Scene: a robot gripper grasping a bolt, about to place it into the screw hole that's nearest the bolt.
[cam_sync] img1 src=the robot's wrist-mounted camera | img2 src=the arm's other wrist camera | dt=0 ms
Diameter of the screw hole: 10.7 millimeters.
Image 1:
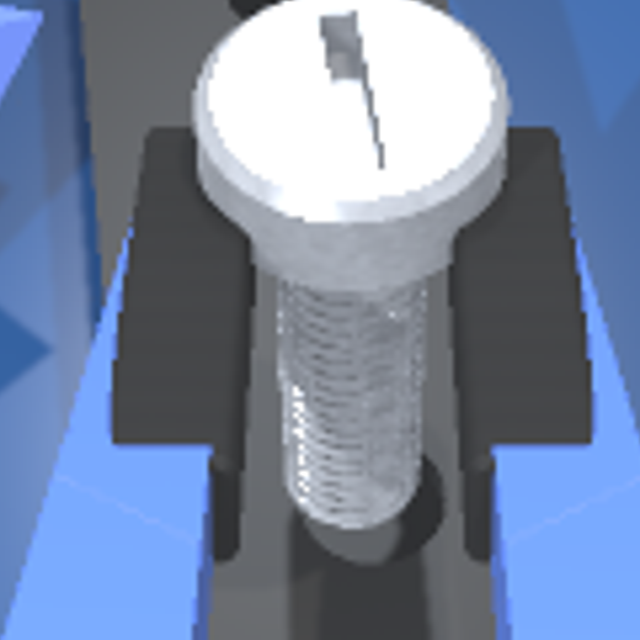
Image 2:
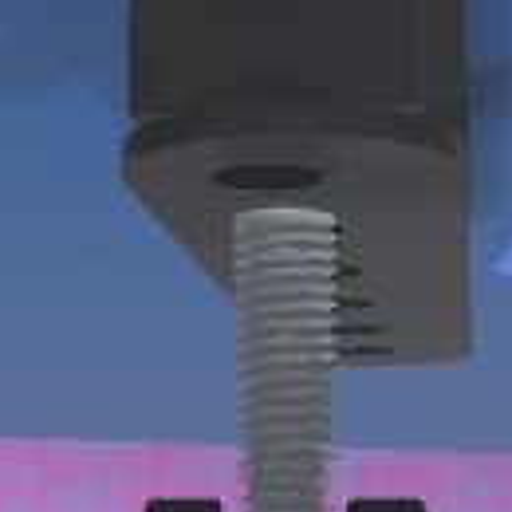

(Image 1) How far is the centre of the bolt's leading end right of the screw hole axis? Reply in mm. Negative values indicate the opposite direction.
-2

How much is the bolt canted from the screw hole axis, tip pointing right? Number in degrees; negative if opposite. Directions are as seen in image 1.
0

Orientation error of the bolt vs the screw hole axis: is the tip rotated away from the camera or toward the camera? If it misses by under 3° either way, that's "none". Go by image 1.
none
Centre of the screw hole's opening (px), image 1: (373, 498)
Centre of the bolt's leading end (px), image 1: (352, 471)
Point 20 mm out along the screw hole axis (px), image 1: (375, 339)
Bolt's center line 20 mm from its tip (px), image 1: (352, 303)
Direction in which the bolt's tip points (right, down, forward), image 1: [0.00, 0.74, 0.67]
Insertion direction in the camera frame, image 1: [0.00, 0.73, 0.68]
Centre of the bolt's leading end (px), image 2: (284, 216)
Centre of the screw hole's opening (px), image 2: (267, 177)
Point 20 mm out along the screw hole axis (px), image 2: (268, 387)
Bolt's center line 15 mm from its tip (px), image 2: (284, 374)
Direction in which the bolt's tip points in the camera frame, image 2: [0.00, -1.00, 0.06]
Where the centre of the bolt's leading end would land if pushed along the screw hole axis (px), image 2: (284, 177)
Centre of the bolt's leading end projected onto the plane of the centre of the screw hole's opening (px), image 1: (352, 499)
